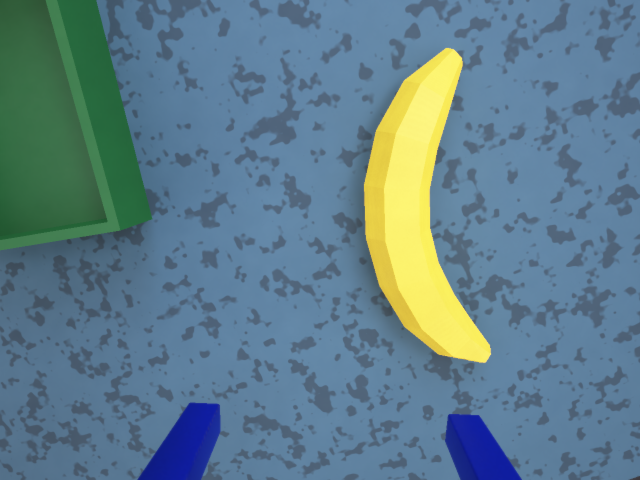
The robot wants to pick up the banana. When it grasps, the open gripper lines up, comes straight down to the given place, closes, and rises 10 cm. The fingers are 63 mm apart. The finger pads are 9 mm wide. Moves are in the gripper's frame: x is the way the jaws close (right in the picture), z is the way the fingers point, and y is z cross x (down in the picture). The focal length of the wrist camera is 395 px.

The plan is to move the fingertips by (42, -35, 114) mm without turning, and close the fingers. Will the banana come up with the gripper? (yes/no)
yes

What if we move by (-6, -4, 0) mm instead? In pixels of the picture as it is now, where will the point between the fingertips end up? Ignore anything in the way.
(311, 410)

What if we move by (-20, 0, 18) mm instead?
(270, 384)

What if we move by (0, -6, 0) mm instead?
(333, 403)

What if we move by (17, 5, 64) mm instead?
(369, 338)

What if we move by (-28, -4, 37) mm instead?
(255, 344)

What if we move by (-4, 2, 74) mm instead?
(324, 321)

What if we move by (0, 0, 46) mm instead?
(332, 345)
